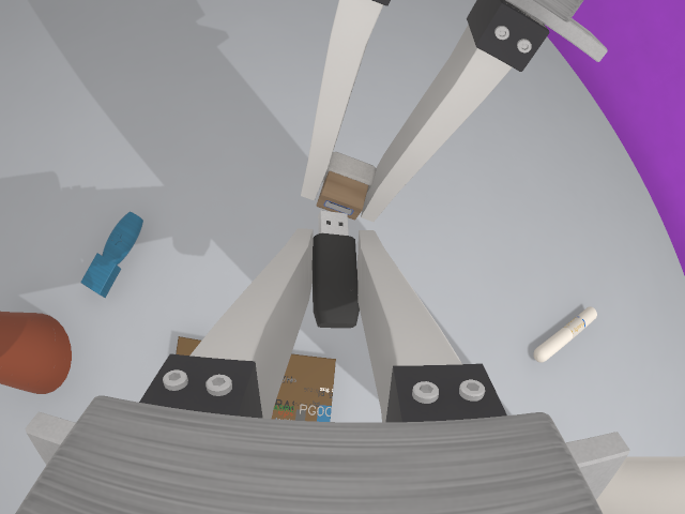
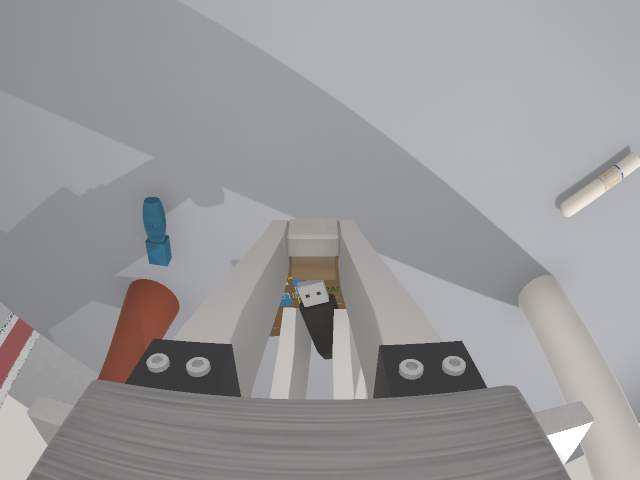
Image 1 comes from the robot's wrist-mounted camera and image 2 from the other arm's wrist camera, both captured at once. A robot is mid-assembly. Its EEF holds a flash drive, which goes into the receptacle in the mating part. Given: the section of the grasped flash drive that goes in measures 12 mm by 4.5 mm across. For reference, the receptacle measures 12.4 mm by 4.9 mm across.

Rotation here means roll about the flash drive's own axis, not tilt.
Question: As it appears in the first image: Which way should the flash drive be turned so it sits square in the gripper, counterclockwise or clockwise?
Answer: Counterclockwise
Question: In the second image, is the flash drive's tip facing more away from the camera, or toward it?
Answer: Toward
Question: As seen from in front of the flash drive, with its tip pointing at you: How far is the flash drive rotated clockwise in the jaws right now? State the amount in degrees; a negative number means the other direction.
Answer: -17.9
